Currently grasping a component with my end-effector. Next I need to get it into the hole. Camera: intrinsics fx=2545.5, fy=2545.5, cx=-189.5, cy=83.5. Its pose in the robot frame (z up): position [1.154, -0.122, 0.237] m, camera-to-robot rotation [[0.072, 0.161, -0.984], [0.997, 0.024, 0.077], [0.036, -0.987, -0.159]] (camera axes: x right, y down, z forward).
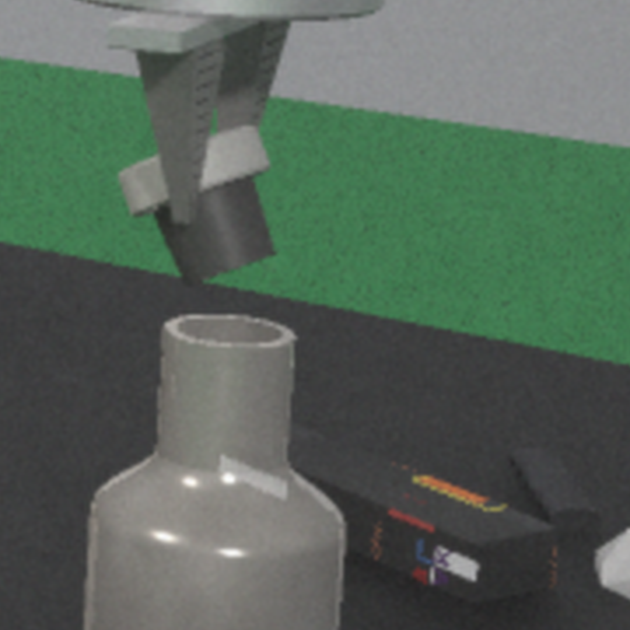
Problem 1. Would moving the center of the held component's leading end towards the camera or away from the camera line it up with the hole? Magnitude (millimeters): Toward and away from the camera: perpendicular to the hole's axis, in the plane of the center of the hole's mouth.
Hard to tell from this view: somewhere between 8.0 mm towards and 8.0 mm away. A closer look or another angle would help.
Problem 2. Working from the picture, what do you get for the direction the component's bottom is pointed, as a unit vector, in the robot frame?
[0.31, 0.34, -0.89]
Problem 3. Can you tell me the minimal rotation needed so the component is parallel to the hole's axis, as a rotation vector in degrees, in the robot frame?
[-20, 18, 0]
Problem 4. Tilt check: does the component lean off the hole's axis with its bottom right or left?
right
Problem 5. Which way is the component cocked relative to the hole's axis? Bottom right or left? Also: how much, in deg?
24 degrees right
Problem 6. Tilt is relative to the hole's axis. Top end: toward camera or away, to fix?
toward
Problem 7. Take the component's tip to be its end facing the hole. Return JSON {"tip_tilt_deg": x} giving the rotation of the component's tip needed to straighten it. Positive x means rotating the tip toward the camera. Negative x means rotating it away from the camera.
{"tip_tilt_deg": -13}
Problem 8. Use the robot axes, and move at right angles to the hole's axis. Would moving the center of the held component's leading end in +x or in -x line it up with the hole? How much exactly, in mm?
Unclear from this view: probably between 11.0 mm -x and 1.0 mm +x. A closer look or another angle would help.
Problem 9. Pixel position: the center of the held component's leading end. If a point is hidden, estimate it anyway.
(230, 270)
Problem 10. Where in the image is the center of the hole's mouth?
(229, 330)
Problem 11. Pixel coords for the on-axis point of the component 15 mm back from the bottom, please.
(210, 216)
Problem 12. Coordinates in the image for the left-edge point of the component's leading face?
(185, 286)
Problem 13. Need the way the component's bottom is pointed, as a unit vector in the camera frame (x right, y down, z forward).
[0.33, 0.93, -0.13]
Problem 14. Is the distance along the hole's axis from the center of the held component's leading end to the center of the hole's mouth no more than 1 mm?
no
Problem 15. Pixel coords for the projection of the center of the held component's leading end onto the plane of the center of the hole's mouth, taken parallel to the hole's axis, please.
(226, 335)
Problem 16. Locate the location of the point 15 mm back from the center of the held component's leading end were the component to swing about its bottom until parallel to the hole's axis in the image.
(234, 214)
